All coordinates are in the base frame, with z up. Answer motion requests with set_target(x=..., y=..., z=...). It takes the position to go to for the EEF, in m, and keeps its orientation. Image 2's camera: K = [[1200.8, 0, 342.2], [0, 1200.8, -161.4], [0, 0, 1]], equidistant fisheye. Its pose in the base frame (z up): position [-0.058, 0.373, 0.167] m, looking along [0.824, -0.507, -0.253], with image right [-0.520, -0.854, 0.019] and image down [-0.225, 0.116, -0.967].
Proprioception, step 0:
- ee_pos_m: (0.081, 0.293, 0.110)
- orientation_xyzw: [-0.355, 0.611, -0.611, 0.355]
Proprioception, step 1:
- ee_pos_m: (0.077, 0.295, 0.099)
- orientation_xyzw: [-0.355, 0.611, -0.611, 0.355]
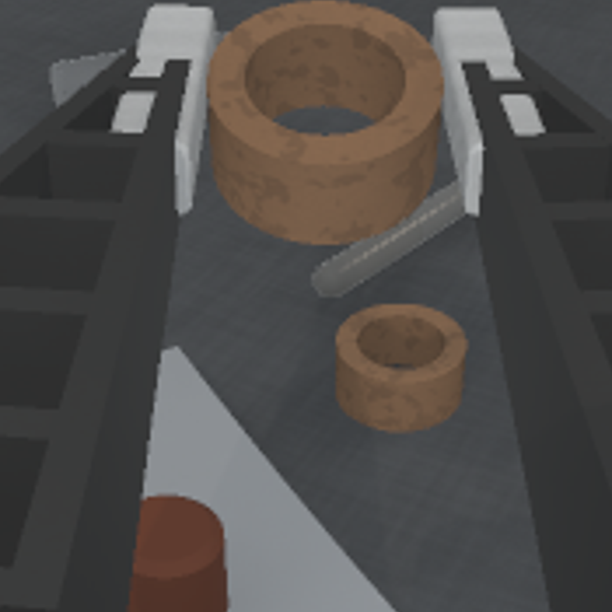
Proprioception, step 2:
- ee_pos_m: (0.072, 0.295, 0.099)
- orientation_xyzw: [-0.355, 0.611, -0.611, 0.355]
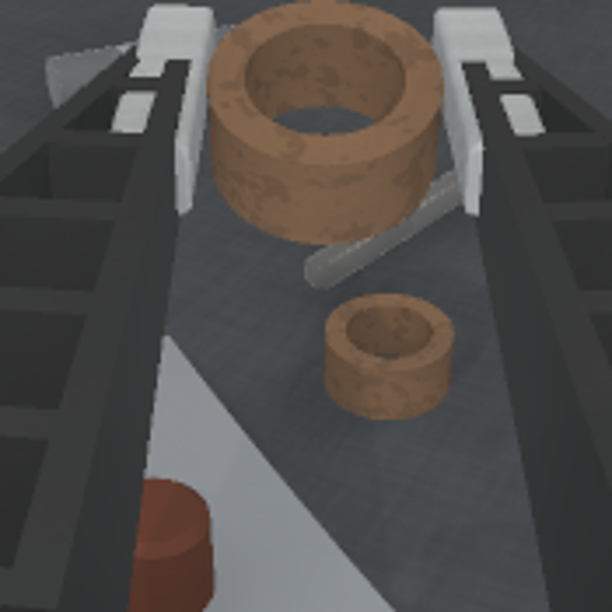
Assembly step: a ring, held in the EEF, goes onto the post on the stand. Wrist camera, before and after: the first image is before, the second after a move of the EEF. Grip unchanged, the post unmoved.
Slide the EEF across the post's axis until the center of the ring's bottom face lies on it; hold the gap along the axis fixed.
set_target(x=0.087, y=0.319, z=0.099)

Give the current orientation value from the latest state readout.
[-0.355, 0.611, -0.611, 0.355]
